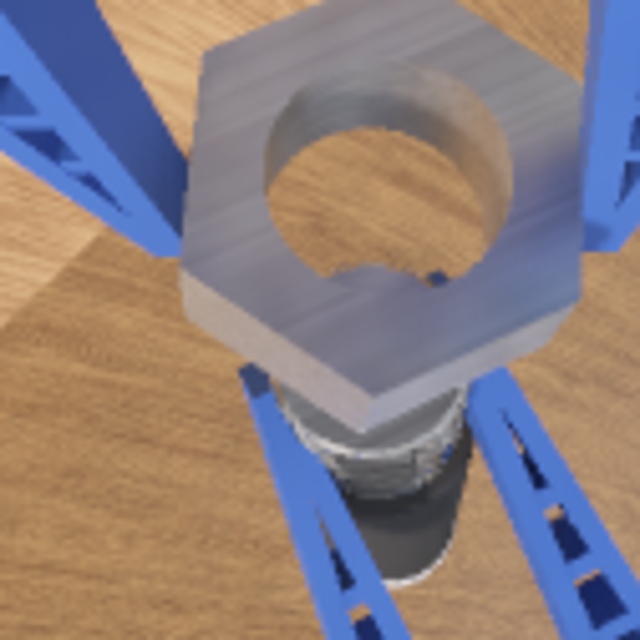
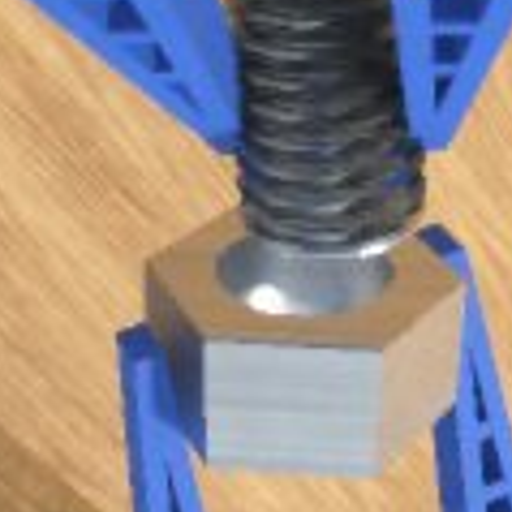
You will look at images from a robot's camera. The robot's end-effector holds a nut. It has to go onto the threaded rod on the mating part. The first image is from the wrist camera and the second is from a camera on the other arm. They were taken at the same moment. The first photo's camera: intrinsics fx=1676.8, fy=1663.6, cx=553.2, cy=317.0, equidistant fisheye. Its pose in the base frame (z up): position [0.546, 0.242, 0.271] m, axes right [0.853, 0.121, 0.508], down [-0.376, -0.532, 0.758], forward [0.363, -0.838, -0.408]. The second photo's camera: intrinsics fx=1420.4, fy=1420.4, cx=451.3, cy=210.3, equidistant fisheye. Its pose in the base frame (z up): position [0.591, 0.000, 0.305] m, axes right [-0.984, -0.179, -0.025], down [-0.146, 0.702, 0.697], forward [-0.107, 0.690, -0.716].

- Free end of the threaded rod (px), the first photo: (370, 358)
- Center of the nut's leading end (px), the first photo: (372, 233)
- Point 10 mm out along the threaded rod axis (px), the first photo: (367, 334)
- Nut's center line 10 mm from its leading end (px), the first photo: (381, 199)
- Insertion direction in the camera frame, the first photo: [-0.09, 0.24, 0.97]
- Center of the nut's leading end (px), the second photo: (304, 268)
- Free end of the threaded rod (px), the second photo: (333, 215)
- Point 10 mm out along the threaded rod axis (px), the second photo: (338, 296)
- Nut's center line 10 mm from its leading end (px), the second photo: (302, 343)
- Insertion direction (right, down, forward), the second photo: [-0.01, -0.87, -0.49]
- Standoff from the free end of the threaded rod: 11.3 mm
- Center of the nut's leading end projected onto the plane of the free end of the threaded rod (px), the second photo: (297, 180)
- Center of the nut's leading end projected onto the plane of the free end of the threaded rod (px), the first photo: (374, 266)
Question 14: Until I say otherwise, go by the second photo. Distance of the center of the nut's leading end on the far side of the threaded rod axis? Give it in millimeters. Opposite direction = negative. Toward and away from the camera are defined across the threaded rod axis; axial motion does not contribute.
8.3
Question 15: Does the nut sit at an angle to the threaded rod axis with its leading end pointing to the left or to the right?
Right
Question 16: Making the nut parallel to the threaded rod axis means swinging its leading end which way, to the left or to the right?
Left
